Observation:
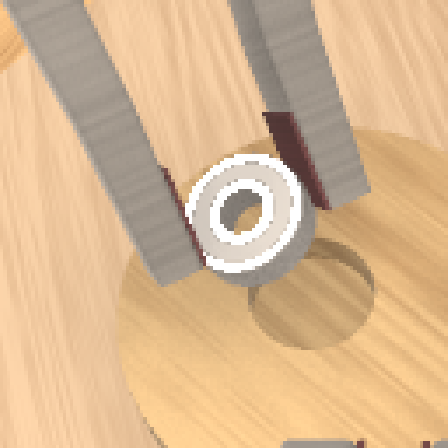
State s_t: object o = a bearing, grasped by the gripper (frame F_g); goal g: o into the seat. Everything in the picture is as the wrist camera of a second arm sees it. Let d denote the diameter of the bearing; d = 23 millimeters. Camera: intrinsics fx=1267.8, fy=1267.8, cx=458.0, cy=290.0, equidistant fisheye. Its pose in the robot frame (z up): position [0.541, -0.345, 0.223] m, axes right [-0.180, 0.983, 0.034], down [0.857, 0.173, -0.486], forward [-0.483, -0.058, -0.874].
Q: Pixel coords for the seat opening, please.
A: (311, 292)
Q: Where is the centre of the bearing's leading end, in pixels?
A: (257, 226)
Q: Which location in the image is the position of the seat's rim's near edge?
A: (322, 348)
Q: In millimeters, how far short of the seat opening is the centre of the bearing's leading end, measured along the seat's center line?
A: 6.5 mm
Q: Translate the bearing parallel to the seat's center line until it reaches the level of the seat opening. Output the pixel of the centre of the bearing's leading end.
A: (260, 245)
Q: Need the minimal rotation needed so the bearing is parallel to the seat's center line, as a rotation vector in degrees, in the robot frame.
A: [-14, -12, 0]
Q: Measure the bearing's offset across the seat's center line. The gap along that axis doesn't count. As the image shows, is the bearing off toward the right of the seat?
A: No
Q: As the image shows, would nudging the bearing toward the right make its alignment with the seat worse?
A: No
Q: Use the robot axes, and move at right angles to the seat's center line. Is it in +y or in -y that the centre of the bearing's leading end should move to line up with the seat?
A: +y
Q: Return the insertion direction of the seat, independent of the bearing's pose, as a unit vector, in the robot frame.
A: [0.00, 0.00, -1.00]
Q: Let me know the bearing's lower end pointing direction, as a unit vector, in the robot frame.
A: [-0.20, 0.23, -0.95]
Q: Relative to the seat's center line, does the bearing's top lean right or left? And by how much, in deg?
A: Left, 17°
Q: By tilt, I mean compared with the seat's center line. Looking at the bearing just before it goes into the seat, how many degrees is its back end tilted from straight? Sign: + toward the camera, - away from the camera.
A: +6°
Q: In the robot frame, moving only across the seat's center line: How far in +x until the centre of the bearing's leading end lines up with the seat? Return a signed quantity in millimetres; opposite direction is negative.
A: 7.9
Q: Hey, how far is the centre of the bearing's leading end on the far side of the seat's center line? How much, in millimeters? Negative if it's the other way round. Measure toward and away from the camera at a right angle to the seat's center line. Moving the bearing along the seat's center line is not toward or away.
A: 11.8
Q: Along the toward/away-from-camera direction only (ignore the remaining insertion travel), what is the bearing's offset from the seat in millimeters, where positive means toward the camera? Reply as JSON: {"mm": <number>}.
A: {"mm": -11.8}
